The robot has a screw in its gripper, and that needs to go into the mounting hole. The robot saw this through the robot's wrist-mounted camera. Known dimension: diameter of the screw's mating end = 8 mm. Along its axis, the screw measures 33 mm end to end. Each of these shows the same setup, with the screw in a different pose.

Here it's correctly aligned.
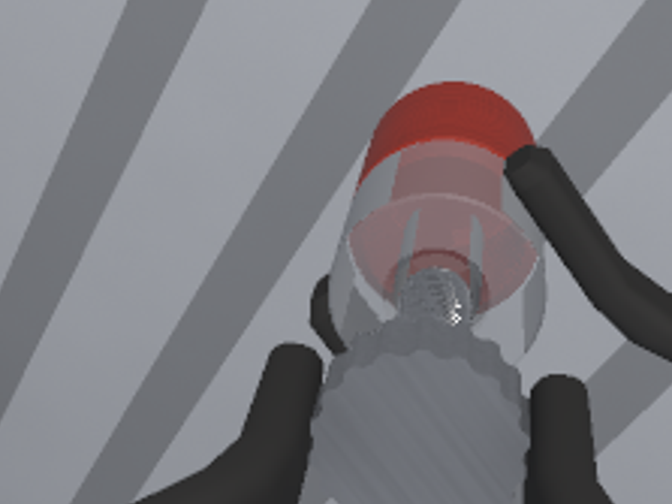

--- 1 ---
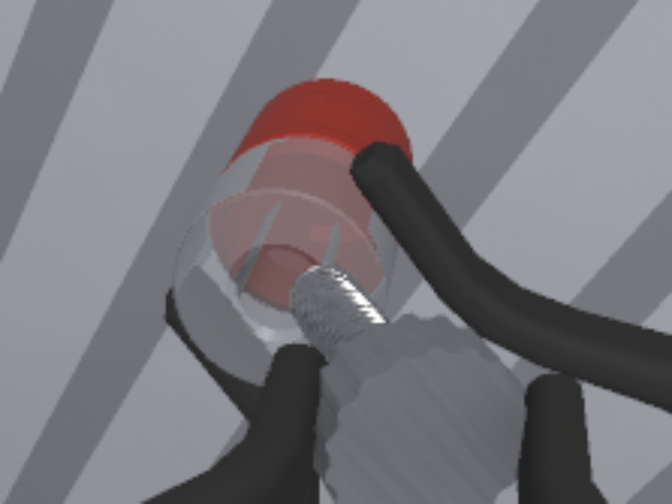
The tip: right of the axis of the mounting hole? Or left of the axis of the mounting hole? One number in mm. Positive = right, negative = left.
4.6
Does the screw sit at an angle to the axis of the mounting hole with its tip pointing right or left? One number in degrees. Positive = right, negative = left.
-22
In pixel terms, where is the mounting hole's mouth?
(278,293)
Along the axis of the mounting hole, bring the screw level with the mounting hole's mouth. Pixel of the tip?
(324,290)
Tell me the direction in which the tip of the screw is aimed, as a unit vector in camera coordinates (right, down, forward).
[-0.29, -0.45, 0.84]

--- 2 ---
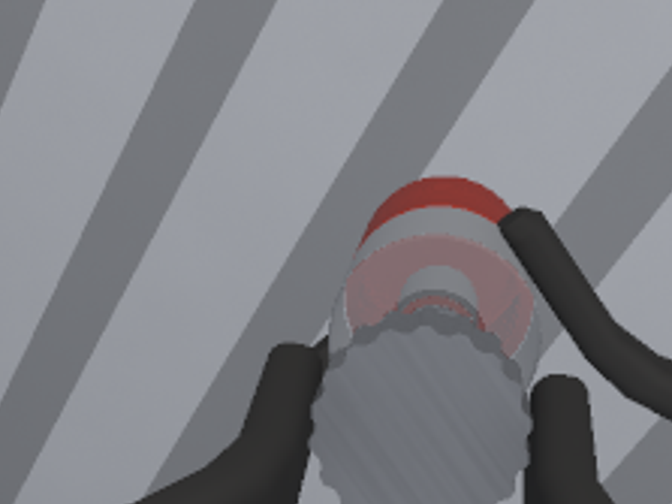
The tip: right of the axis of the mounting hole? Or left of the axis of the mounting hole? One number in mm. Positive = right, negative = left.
0.0
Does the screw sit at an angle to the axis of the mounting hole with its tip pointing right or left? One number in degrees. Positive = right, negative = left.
1
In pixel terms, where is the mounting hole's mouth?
(434,340)
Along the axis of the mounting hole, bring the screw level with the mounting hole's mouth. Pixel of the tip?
(434,334)
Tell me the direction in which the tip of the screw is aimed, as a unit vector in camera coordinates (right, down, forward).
[0.11, -0.29, 0.95]

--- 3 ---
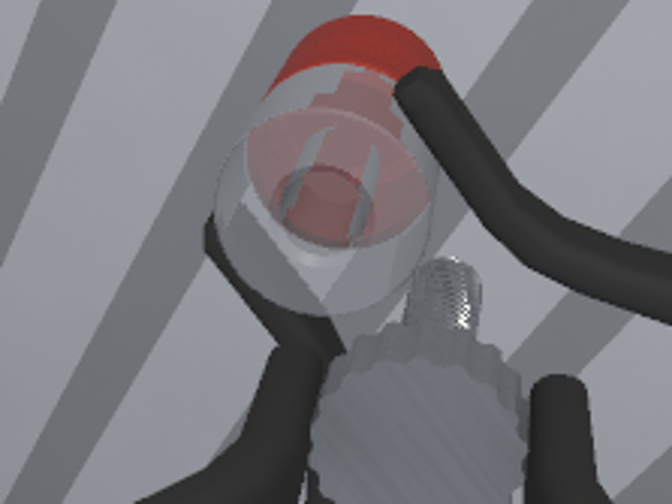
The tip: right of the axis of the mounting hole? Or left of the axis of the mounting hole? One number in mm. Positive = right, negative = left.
14.7
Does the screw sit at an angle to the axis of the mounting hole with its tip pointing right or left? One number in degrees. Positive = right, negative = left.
1
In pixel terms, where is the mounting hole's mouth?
(321,217)
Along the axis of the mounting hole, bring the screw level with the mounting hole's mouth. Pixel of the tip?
(446,282)
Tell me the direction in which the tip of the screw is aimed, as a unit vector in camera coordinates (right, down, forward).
[0.15, -0.50, 0.85]
